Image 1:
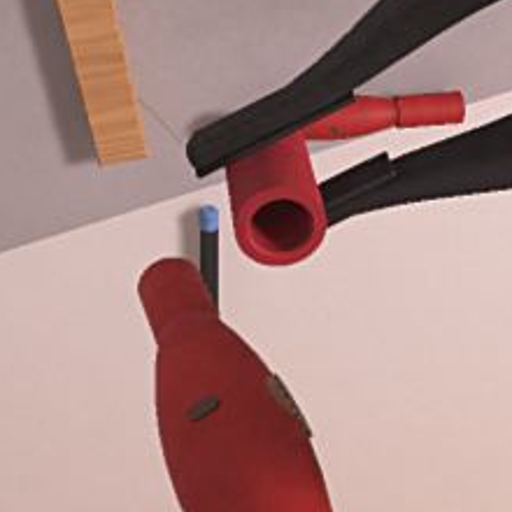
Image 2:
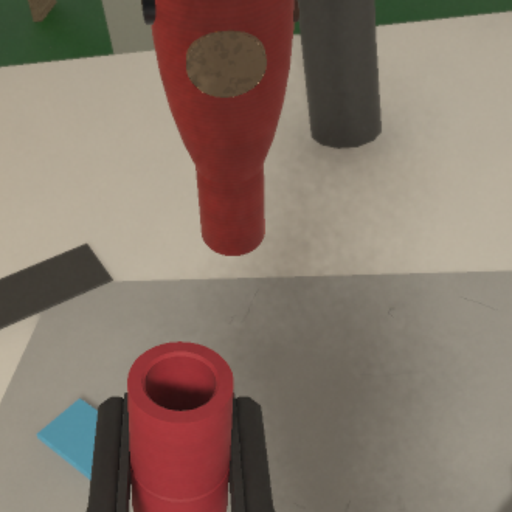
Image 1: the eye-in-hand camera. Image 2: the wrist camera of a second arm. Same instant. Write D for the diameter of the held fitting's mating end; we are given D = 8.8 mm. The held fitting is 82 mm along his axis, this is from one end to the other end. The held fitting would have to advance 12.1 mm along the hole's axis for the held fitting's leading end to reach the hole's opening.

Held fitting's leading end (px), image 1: (168, 282)

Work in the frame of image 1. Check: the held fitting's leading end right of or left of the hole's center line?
Left

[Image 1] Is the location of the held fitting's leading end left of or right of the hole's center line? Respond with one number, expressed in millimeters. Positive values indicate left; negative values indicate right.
+17

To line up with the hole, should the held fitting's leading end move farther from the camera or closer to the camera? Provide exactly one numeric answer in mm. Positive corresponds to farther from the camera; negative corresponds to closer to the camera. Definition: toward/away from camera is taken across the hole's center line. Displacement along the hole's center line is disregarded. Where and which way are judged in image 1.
+1

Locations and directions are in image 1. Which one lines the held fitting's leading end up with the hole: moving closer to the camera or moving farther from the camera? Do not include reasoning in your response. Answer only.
Farther
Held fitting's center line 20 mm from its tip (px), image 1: (204, 370)
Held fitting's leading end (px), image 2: (233, 233)
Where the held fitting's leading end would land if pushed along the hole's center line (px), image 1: (166, 235)
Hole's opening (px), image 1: (280, 227)

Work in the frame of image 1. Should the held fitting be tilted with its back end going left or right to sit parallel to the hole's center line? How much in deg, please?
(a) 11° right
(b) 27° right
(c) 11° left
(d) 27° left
c
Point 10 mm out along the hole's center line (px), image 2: (180, 321)
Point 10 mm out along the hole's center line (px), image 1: (288, 265)
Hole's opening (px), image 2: (180, 380)
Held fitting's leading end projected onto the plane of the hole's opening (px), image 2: (230, 301)
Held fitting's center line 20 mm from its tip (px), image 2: (227, 120)

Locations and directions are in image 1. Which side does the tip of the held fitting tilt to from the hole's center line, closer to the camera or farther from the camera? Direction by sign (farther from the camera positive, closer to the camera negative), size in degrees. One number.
-1

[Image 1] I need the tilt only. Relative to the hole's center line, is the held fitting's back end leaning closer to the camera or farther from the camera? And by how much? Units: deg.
1° farther
